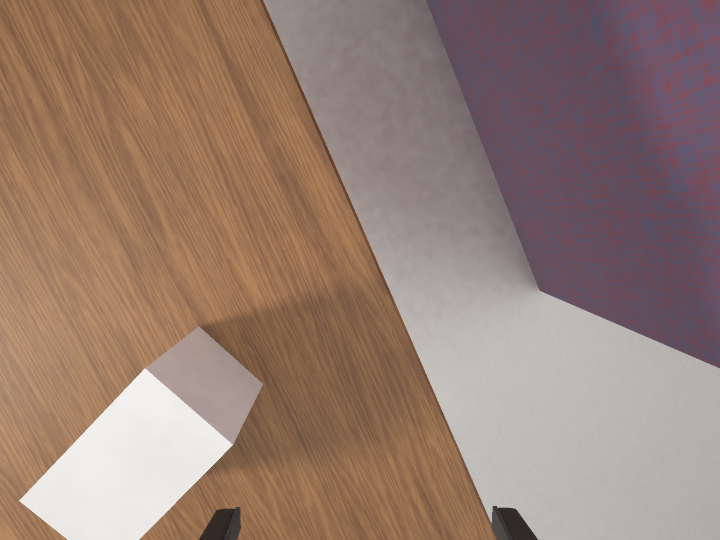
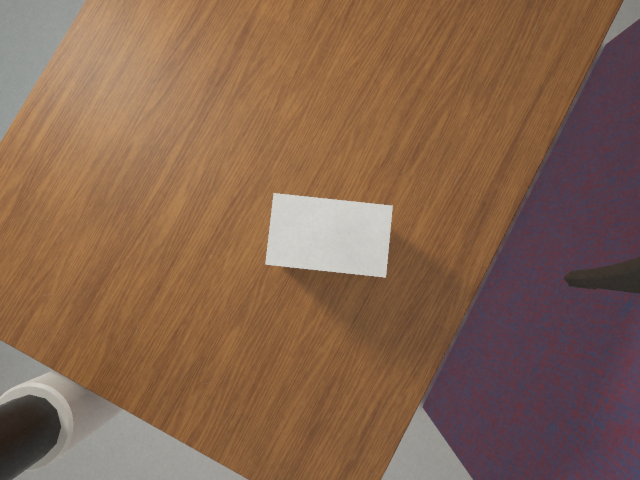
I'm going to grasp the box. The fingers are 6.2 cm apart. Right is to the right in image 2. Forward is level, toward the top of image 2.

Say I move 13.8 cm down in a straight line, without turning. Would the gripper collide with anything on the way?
No.
